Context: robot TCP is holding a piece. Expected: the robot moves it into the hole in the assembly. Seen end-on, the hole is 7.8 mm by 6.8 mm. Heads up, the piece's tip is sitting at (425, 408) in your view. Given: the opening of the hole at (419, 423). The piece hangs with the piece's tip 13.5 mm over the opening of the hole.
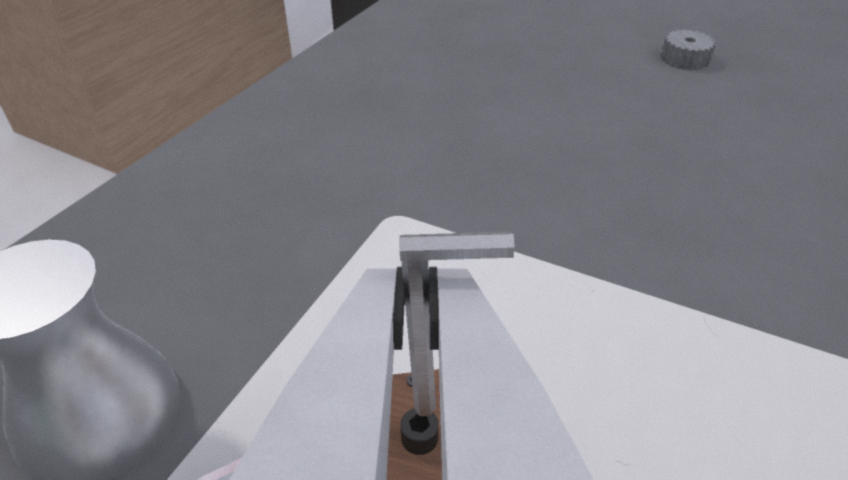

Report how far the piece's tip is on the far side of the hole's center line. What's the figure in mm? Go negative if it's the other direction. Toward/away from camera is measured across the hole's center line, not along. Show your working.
Leading end at (425, 408), hole at (419, 423)
Gap along the axis ≈ 13.5 mm
Pushed straight in, it lands at (425, 430)
Its miss has a component of 7.2 px closer to the camera
Scale that way ≈ 2.57 px/mm
Offset = 7.2 / 2.57 = 2.8 mm
Answer: -2.8
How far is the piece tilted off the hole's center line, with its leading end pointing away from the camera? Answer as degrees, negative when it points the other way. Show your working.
Leading end at (425, 408)
50 mm back along its center line: (417, 305)
If it were straight, that would be at (425, 306)
The difference has a component of 1.0 px farther from the camera
At about 2.7 px/mm, that's 1.0 / 2.7 = 0.4 mm
Its tail end leans asin(0.4 / 50) = 0° that way
Answer: 0
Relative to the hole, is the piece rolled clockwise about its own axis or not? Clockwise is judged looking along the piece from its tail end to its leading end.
No
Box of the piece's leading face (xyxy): [416, 401, 433, 415]
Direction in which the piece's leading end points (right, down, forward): [0.04, 0.74, 0.67]
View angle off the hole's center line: 32 deg
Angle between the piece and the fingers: 74 deg
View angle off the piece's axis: 34 deg
